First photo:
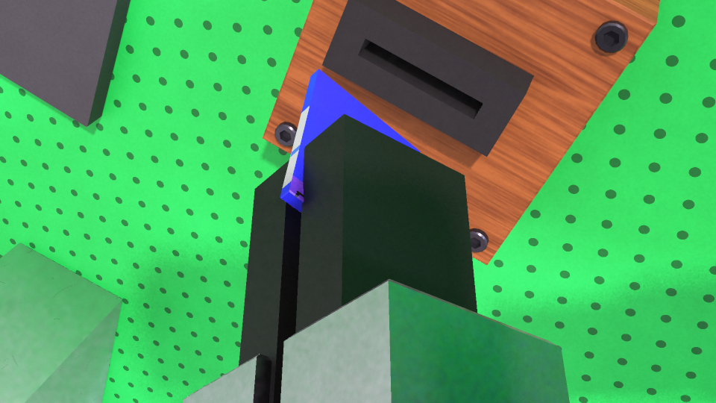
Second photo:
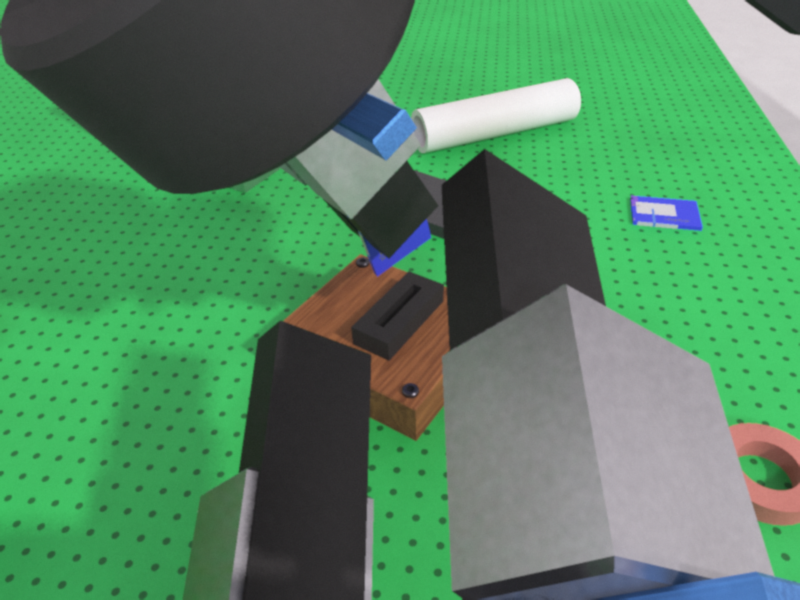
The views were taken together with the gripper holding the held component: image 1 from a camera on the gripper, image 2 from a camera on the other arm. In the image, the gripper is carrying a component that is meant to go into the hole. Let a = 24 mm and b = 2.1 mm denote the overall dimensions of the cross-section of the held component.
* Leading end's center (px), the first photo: x=367, y=114
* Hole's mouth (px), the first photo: x=419, y=79
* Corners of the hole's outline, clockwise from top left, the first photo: x=365, y=38, x=483, y=103, x=474, y=119, x=358, y=55
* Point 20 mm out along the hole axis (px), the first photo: x=386, y=124
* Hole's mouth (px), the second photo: x=399, y=304
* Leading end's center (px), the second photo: x=403, y=255
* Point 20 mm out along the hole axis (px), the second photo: x=397, y=261
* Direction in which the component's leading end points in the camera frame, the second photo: [0.20, 0.57, 0.79]
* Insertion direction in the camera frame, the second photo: [0.03, 0.76, 0.65]
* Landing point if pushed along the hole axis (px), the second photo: x=404, y=299
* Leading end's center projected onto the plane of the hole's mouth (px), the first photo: x=402, y=70

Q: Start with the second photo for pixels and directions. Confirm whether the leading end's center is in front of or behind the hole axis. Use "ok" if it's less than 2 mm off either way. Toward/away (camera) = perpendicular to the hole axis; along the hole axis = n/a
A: Behind

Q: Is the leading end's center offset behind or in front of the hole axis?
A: Behind

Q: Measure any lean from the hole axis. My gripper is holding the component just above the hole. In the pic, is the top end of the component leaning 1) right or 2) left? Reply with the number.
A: 2

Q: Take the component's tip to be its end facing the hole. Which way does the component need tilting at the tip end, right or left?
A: Left

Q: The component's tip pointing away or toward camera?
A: away

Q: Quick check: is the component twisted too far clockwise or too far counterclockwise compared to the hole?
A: clockwise

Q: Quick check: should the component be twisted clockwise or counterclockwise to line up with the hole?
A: counterclockwise

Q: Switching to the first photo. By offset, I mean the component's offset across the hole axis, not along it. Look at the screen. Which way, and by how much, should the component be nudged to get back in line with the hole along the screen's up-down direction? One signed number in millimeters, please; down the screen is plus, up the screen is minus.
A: +1.3 mm

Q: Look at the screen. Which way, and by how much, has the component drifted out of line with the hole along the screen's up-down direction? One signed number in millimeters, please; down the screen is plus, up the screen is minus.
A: -1.3 mm

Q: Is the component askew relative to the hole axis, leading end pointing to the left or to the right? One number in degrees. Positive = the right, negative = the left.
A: -15

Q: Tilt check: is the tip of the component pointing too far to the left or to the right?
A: left
